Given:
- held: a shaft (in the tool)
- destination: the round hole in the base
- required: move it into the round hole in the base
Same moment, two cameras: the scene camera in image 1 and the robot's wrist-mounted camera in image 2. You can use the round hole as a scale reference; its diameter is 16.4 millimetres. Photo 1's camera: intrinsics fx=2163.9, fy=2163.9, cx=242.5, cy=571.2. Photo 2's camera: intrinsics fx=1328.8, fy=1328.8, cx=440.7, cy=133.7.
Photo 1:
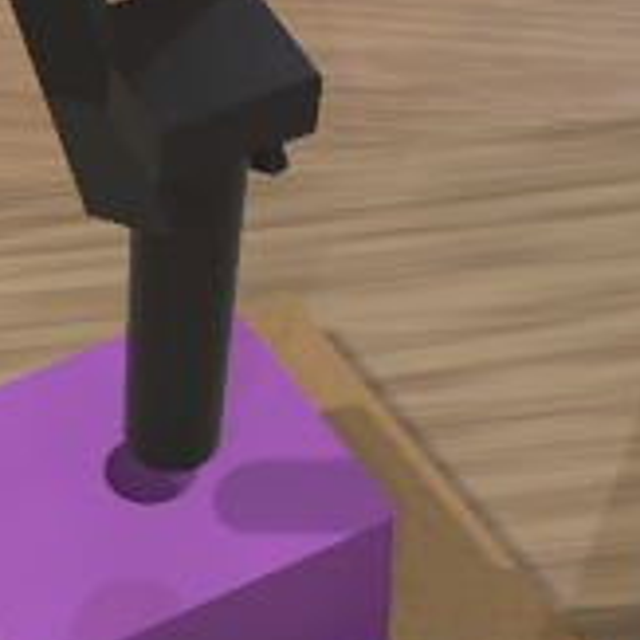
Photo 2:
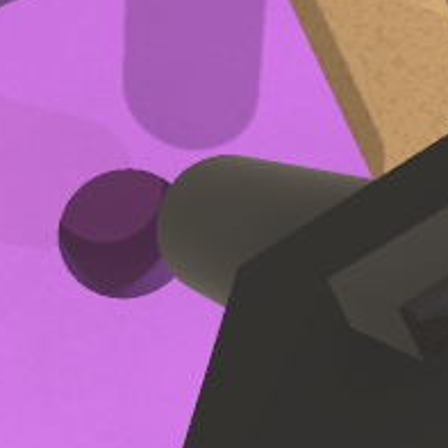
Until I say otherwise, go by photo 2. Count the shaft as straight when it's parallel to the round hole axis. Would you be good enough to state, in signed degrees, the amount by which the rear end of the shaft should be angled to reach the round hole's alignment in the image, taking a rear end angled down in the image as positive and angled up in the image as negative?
+5.4°

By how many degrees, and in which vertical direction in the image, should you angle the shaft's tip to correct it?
5.4° up

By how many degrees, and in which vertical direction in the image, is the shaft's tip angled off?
5.4° down

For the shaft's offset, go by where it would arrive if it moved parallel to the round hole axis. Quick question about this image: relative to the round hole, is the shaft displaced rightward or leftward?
It's displaced rightward.

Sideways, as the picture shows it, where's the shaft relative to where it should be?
Too far right

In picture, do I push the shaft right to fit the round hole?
No

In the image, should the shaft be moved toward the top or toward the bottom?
Bottom

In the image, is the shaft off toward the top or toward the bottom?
Top

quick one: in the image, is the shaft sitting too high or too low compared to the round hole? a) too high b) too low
a

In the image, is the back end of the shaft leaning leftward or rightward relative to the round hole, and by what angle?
Rightward, 6.9°

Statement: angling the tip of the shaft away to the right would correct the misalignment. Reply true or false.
true

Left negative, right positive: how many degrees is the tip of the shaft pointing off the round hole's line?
-6.9°
